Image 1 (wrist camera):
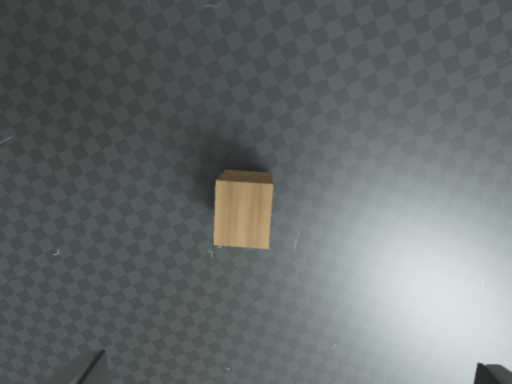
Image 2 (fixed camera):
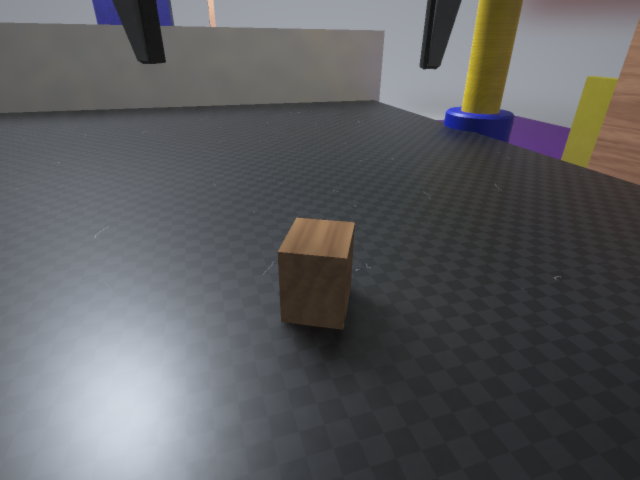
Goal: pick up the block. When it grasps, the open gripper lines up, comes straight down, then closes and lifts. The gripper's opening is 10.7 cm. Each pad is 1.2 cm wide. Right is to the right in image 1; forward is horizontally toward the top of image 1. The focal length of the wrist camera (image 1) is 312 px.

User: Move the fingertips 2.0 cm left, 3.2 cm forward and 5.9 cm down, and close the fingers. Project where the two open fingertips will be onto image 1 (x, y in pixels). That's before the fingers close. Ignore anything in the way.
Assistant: (121, 209) and (354, 214)

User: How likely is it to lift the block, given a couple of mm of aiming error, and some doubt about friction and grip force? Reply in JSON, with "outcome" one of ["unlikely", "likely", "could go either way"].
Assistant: {"outcome": "unlikely"}

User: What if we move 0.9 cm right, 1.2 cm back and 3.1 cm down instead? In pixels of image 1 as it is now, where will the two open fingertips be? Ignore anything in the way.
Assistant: (170, 334) and (440, 343)

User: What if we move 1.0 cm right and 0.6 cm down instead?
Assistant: (149, 351) and (492, 363)

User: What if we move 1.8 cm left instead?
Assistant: (48, 364) and (408, 377)

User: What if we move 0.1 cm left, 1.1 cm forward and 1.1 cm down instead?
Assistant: (119, 311) and (452, 321)

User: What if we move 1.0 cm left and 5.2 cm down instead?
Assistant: (142, 280) and (376, 286)
